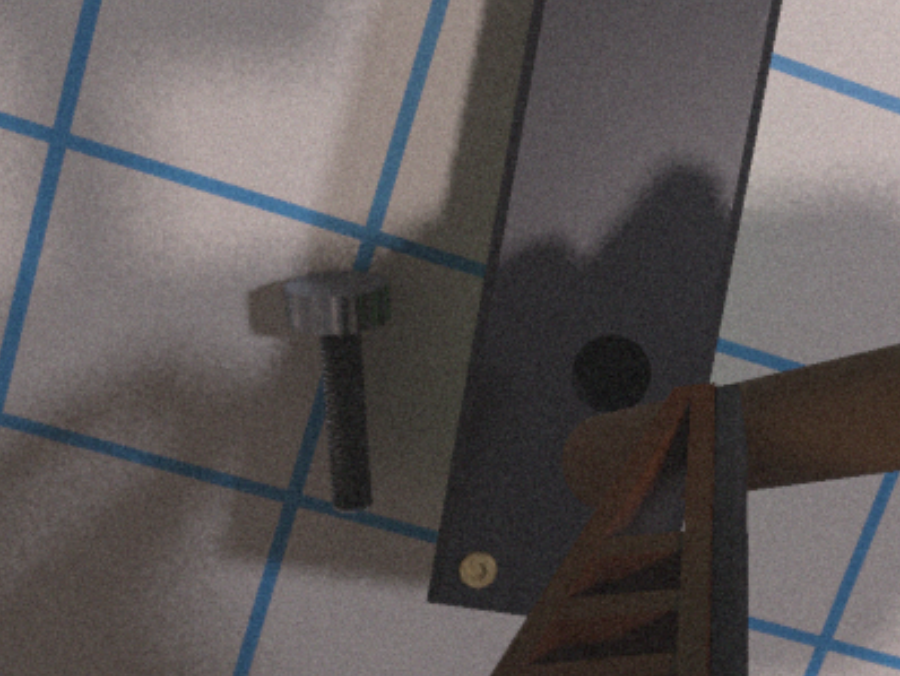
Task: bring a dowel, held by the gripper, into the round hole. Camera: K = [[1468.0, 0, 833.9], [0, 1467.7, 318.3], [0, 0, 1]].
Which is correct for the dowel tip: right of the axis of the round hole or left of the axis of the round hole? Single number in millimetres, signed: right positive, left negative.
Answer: -1.3
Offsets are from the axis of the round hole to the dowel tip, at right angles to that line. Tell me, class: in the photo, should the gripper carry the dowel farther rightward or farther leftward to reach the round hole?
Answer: It should carry it farther rightward.
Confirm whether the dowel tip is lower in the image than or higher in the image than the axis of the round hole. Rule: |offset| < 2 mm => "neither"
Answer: lower
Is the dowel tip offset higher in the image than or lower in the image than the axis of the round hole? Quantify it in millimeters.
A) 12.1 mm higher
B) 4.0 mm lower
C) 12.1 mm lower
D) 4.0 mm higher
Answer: B
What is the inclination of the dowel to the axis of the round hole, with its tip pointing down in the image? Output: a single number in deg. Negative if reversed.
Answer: +14
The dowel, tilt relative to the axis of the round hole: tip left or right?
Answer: left
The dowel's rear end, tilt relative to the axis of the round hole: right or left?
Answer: right
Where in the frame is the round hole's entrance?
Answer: (611, 374)
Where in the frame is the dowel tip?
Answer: (604, 462)
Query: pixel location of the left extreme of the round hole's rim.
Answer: (571, 374)
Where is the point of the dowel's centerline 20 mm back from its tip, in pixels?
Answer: (714, 442)
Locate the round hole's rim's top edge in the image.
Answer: (610, 335)
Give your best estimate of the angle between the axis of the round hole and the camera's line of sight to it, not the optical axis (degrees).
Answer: 8
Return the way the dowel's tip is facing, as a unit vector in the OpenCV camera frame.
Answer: [-0.61, 0.17, 0.78]
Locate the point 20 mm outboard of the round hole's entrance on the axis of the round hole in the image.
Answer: (614, 399)
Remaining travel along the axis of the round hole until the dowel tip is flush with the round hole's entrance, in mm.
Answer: Can't tell exactly when looking along the axis: about 24 to 43 mm. A look from the side would help.
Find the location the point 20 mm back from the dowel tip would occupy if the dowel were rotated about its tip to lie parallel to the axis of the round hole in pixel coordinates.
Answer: (607, 508)
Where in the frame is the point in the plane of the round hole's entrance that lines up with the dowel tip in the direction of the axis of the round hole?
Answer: (601, 407)
